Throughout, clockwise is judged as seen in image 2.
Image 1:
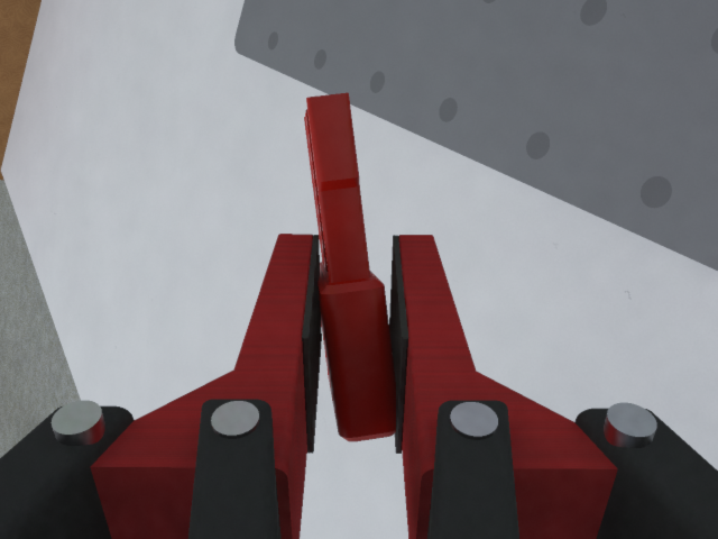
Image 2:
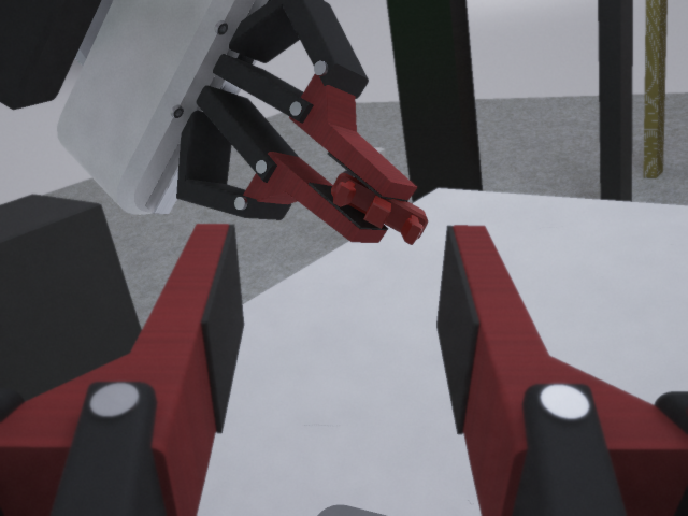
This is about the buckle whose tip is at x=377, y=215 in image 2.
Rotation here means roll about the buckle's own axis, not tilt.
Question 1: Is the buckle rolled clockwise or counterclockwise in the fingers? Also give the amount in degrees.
5° counterclockwise

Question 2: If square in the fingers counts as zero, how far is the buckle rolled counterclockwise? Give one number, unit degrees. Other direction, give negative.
5
